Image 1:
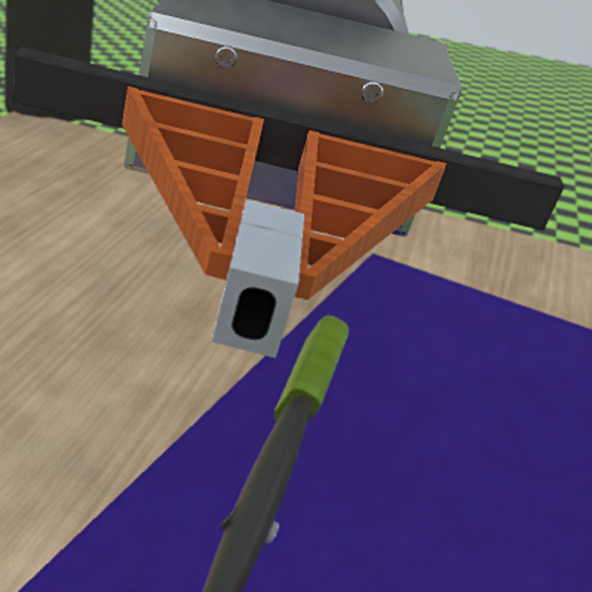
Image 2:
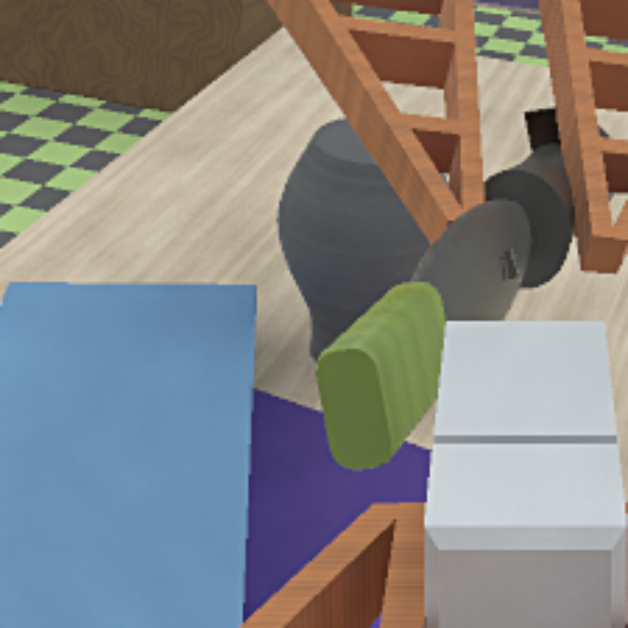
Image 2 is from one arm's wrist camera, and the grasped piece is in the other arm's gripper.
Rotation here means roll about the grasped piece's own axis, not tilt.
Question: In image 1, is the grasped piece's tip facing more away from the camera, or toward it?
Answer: away
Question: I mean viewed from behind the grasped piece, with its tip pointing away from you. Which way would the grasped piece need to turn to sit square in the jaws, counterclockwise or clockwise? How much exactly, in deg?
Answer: 21° counterclockwise
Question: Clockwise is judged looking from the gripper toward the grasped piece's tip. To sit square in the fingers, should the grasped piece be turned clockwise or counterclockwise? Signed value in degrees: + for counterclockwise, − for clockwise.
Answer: 21
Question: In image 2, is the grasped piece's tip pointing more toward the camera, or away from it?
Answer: toward
